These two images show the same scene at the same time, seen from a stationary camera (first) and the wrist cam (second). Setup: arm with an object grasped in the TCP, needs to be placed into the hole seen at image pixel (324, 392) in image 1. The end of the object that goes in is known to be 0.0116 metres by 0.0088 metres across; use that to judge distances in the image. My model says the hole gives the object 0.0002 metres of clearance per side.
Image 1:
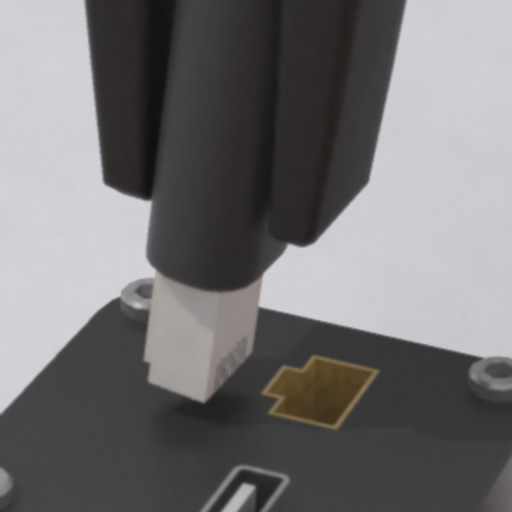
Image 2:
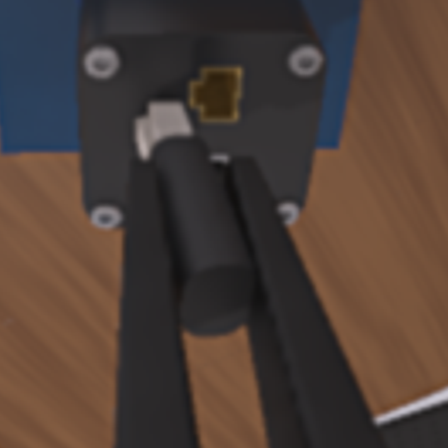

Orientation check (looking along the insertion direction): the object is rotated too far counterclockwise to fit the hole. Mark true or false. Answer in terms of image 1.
False
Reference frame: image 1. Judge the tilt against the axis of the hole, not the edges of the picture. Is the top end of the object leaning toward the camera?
Yes
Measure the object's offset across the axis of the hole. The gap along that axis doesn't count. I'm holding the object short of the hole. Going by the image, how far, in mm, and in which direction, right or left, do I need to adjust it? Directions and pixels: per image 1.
13.4 mm, right
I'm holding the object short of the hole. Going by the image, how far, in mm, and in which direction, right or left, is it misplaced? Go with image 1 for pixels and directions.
13.4 mm, left
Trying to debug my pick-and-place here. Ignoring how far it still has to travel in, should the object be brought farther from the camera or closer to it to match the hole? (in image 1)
Farther
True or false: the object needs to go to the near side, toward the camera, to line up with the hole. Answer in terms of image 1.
False
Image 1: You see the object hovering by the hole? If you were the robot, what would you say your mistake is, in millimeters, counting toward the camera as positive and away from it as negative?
+0.6 mm
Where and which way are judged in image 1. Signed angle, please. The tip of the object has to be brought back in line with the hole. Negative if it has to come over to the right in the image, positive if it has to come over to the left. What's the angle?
-7°
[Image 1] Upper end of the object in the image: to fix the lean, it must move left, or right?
left
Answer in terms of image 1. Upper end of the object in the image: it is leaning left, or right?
right
